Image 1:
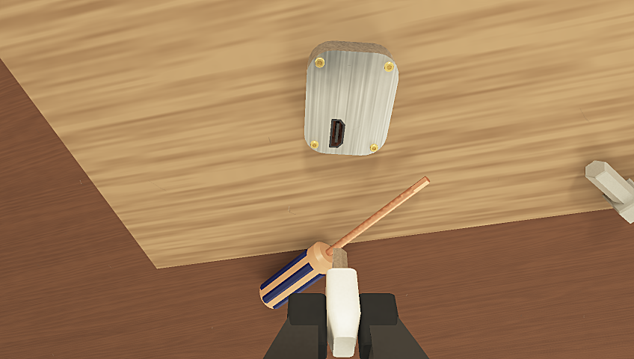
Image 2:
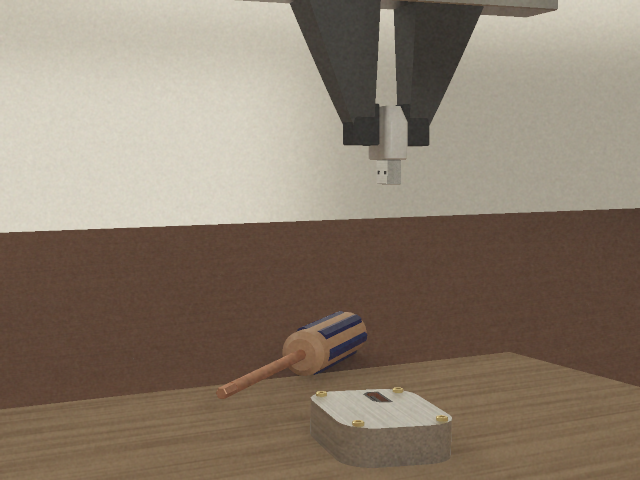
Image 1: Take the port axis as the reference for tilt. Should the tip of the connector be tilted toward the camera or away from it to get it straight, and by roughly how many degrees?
Away from the camera, 2°
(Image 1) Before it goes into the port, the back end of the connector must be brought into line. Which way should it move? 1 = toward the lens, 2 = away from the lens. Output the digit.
1
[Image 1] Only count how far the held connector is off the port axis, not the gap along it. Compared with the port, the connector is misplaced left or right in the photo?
Left
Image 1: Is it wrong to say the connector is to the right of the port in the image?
Yes
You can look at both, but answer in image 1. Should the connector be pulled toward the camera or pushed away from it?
pulled
